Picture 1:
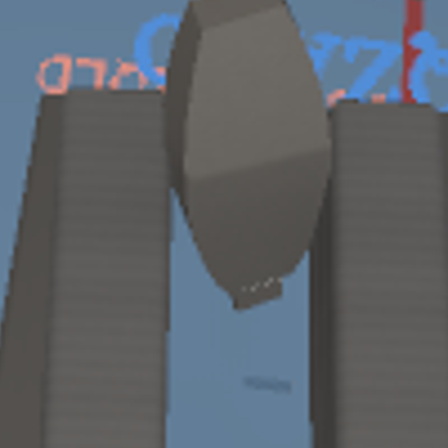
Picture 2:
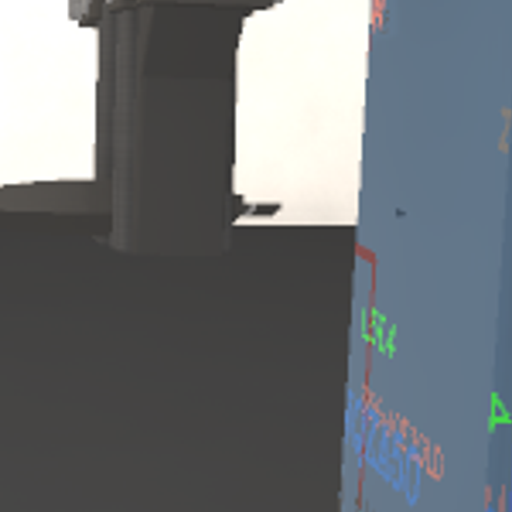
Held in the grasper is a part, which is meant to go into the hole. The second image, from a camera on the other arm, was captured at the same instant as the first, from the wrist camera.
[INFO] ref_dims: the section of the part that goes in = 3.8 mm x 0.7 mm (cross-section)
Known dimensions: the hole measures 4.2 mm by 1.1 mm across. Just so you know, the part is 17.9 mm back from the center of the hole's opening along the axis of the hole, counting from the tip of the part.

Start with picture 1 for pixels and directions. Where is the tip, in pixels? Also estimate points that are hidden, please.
(257, 301)

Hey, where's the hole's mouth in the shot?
(268, 384)

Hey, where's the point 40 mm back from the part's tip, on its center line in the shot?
(237, 11)

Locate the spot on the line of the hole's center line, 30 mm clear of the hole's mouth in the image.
(311, 230)

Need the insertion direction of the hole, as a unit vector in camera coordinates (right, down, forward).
[-0.02, 0.47, 0.88]

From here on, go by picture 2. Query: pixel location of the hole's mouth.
(400, 214)

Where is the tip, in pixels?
(276, 210)

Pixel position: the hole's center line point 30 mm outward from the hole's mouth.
(182, 208)

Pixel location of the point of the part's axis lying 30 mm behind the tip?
(51, 207)

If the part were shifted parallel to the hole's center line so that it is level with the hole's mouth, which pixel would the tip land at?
(406, 213)

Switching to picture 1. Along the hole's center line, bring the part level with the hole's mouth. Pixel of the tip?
(237, 385)

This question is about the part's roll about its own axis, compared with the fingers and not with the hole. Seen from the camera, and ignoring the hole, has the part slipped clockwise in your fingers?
No

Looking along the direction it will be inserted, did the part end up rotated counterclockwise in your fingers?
Yes

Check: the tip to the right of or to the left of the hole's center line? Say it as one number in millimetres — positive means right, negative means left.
-2.6

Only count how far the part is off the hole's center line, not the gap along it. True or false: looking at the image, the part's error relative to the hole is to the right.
False

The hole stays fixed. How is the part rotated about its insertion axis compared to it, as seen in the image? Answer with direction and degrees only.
counterclockwise 25 degrees

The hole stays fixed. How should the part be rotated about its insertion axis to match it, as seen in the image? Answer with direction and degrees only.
clockwise 25 degrees

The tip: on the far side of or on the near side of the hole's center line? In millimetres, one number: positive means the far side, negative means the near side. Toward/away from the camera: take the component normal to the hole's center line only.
-0.8

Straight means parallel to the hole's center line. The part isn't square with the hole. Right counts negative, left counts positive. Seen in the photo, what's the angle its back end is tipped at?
7°

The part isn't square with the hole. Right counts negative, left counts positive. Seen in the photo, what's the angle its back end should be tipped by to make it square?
-7°

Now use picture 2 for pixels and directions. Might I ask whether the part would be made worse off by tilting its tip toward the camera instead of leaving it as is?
No

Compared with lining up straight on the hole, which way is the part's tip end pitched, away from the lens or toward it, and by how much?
Away from the lens, 7°
